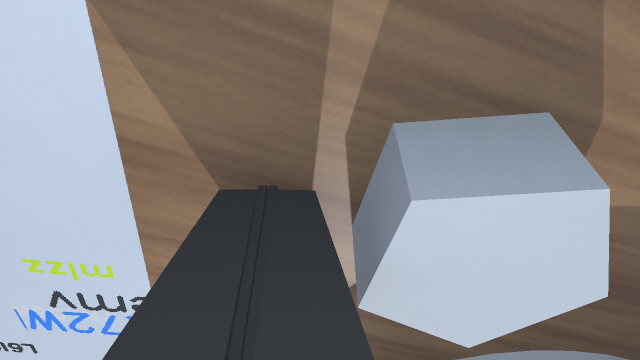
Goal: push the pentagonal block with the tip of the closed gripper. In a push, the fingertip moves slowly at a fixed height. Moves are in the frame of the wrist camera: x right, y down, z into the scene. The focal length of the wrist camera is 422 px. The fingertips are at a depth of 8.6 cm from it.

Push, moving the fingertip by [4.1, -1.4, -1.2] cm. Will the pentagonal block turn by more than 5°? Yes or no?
Yes

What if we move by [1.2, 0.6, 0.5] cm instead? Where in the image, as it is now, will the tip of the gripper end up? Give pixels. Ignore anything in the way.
[329, 235]

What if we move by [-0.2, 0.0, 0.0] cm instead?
[263, 210]

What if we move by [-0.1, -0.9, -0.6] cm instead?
[261, 166]

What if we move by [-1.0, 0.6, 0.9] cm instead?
[228, 236]
